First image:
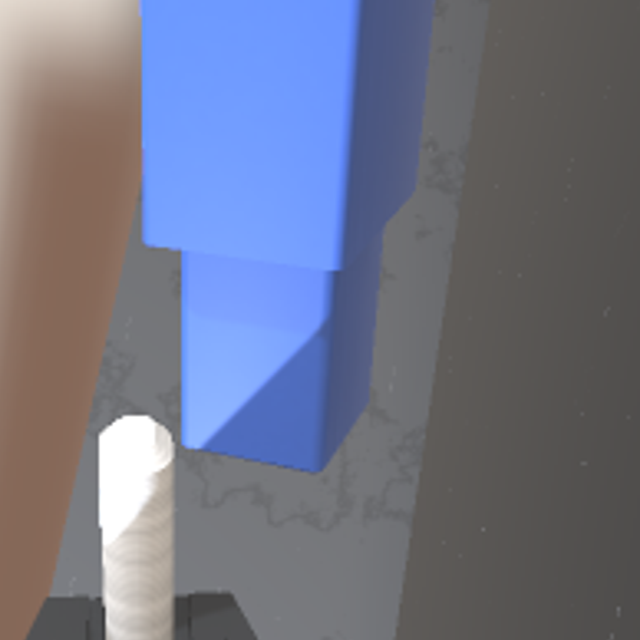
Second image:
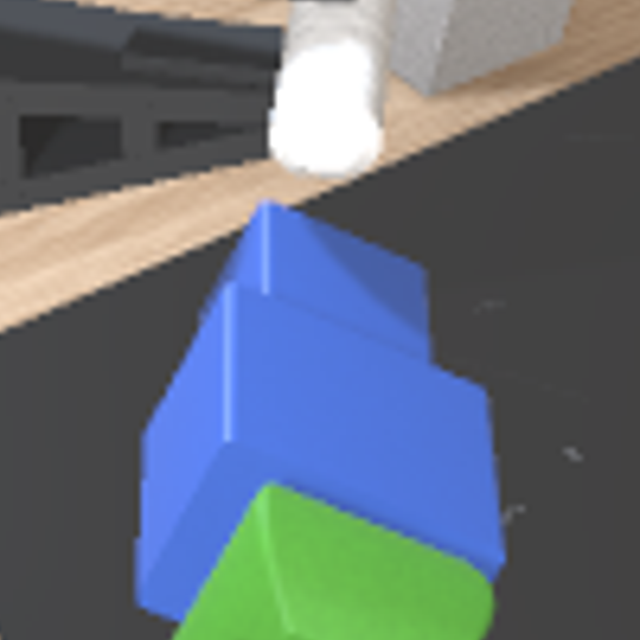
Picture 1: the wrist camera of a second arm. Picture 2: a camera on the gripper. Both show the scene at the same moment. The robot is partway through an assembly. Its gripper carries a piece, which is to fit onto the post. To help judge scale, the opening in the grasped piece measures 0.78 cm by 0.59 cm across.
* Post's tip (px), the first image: (135, 432)
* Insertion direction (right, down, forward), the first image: [0.01, 0.83, 0.56]
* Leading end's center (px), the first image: (277, 424)
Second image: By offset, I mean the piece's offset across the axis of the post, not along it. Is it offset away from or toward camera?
Away
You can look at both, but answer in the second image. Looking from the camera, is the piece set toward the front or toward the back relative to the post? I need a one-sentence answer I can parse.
It is set toward the back.
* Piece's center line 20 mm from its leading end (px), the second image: (316, 458)
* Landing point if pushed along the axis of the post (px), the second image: (312, 287)
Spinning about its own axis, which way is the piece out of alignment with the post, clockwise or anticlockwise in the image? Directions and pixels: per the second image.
It's out clockwise.
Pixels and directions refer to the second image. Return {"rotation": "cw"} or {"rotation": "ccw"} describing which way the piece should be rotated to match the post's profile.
{"rotation": "ccw"}
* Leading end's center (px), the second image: (311, 293)
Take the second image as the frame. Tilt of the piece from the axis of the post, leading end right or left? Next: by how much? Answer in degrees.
4.7 degrees left
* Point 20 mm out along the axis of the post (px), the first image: (129, 157)
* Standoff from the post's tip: 1 mm
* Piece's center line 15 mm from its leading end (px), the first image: (287, 216)
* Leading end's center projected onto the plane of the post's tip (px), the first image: (277, 433)
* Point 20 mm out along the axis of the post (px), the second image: (302, 305)
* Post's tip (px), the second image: (323, 149)
